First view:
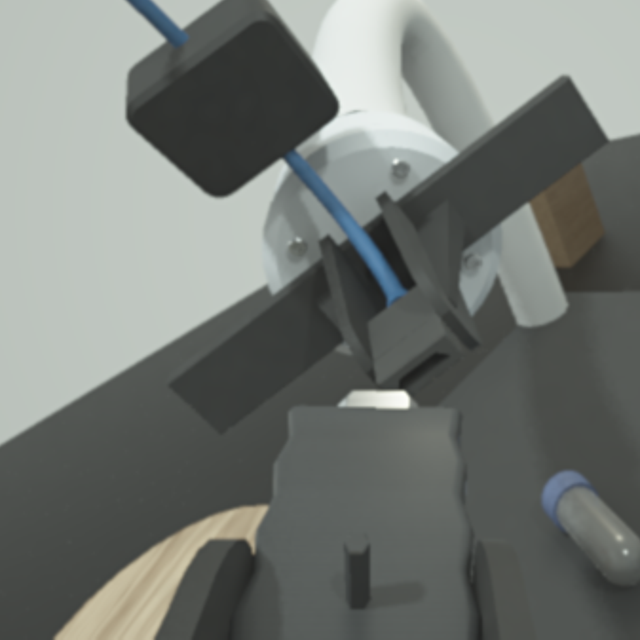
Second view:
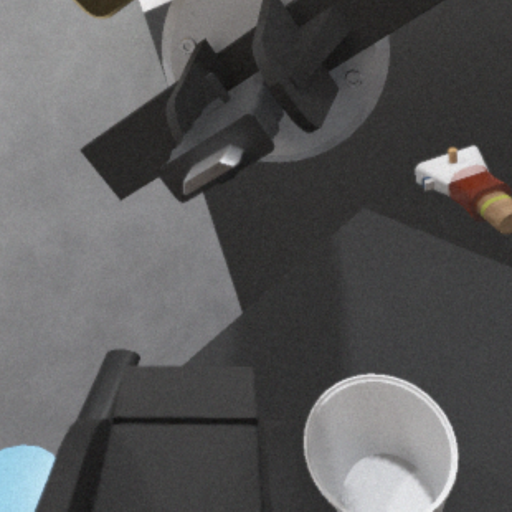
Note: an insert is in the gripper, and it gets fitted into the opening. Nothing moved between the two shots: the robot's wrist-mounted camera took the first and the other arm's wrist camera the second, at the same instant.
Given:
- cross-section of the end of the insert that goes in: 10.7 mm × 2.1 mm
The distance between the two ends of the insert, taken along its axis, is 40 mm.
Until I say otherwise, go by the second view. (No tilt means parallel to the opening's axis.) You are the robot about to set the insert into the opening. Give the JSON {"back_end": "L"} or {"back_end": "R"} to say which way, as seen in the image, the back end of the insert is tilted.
{"back_end": "R"}
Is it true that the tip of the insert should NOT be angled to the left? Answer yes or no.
yes
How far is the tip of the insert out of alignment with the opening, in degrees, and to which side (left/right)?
11 degrees, left
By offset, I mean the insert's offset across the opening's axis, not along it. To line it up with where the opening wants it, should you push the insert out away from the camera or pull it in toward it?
Push out
